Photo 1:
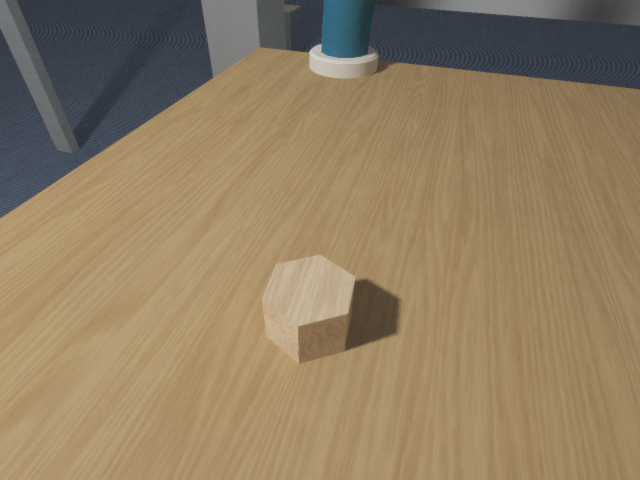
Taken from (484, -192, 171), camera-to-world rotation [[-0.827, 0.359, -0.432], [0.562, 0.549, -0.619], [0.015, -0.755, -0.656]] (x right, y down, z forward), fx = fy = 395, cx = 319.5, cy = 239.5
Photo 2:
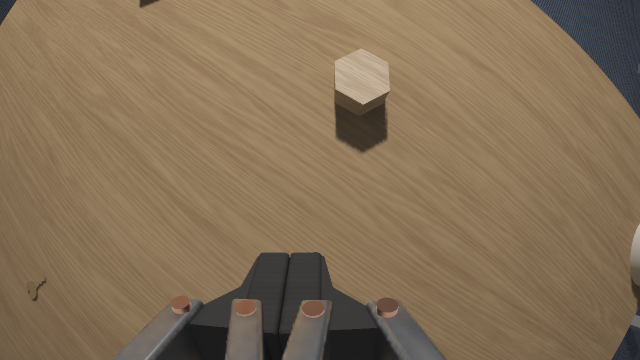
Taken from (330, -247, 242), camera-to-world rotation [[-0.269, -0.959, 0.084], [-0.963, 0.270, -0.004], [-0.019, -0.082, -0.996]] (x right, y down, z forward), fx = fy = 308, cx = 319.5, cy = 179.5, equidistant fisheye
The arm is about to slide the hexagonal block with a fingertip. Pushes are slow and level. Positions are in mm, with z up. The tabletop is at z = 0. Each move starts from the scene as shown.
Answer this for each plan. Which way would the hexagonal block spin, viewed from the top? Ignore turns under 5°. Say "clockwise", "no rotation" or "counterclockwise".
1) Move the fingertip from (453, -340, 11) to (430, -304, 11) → counterclockwise
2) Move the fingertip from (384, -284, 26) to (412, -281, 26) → clockwise
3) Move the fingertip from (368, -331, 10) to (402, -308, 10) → no rotation
